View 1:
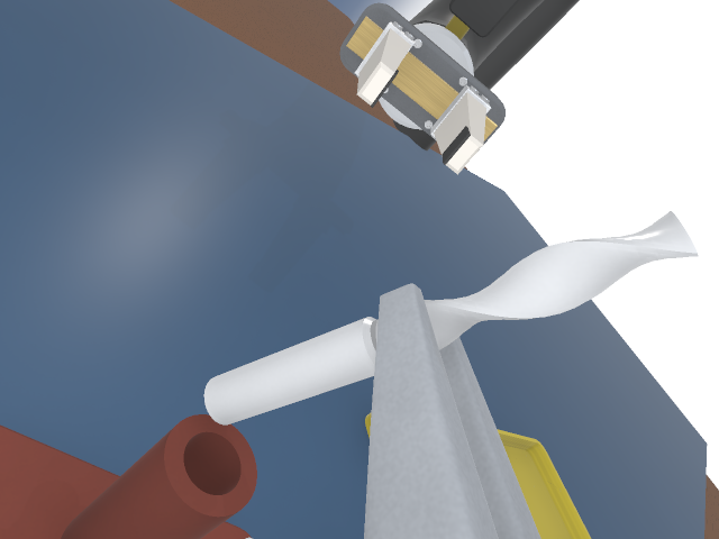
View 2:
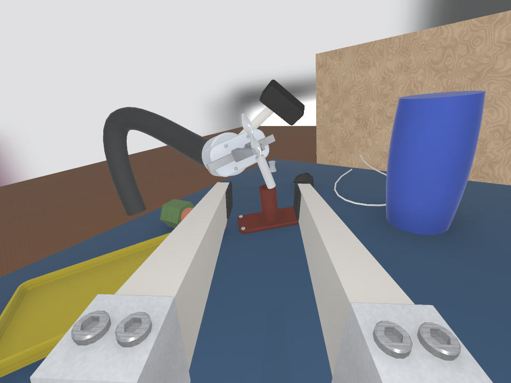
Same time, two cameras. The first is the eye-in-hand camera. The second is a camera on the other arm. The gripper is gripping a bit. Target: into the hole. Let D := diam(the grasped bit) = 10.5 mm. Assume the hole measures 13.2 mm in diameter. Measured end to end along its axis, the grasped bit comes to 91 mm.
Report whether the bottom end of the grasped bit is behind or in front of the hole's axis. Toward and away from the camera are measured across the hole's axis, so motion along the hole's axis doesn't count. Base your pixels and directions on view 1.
Behind
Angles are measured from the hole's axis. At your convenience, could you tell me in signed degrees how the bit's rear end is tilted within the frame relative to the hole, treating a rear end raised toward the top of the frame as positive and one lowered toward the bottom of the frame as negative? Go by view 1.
-17°
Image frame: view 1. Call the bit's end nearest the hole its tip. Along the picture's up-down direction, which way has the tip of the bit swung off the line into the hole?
Upward
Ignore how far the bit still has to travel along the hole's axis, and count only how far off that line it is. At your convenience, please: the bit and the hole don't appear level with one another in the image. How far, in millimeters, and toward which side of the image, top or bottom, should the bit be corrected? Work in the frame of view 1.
Toward the bottom, 8.8 mm
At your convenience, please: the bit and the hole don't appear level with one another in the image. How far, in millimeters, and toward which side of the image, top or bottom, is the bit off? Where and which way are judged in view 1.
Toward the top, 8.8 mm
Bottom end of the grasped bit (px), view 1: (219, 401)
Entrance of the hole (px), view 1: (213, 462)
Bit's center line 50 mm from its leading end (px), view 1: (427, 325)
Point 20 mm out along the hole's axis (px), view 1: (274, 412)
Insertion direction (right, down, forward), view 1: [-0.68, 0.61, 0.41]
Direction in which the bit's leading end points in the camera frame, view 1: [-0.84, 0.37, 0.41]
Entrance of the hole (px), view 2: (267, 186)
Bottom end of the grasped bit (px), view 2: (272, 187)
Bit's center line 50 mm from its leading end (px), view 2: (256, 148)
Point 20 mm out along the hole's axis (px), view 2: (266, 171)
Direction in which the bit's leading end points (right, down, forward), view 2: [0.38, 0.89, 0.27]
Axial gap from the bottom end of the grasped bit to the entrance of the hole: 3.1 mm
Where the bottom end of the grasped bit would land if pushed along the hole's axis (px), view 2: (272, 189)
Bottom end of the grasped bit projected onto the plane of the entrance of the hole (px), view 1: (211, 408)
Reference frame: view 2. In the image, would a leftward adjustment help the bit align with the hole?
Yes
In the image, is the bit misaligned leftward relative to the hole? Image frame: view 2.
No
